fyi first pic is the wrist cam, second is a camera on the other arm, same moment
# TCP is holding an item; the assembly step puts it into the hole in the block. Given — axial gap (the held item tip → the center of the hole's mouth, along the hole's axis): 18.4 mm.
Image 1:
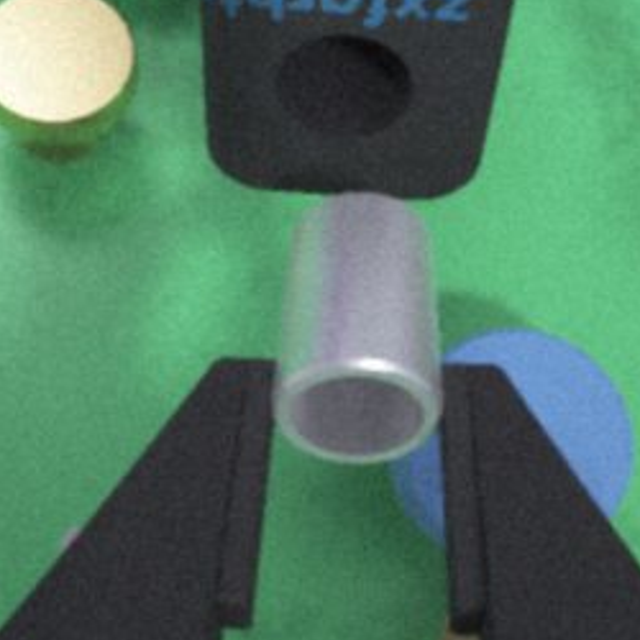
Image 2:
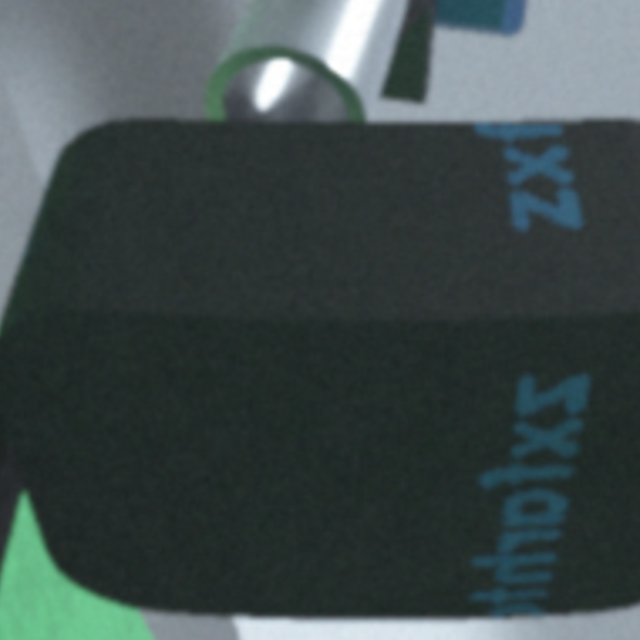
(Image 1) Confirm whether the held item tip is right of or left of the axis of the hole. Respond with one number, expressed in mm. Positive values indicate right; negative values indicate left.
2.5

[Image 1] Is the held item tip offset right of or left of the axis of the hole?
right

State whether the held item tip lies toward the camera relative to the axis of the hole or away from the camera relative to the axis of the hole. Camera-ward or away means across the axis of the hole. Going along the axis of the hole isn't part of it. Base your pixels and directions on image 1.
away

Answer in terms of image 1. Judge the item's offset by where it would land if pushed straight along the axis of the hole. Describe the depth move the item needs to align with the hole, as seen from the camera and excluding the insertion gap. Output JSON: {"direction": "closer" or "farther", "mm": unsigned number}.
{"direction": "closer", "mm": 5.3}

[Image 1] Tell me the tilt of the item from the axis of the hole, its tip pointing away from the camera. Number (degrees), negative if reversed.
10.0

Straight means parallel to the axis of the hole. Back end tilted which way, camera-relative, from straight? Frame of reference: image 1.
Toward the camera.
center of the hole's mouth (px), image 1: (344, 88)
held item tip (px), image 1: (361, 247)
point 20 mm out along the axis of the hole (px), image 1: (336, 225)
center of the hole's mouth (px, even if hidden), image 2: (340, 290)
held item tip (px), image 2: (284, 115)
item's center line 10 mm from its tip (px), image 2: (310, 51)
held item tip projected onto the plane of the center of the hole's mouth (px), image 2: (268, 263)
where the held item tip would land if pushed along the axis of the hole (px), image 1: (365, 123)

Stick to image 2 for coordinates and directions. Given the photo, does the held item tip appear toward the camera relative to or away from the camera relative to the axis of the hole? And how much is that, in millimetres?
toward, 2.3 mm

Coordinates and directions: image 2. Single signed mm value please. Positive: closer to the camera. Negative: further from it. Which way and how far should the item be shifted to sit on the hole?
-2.3
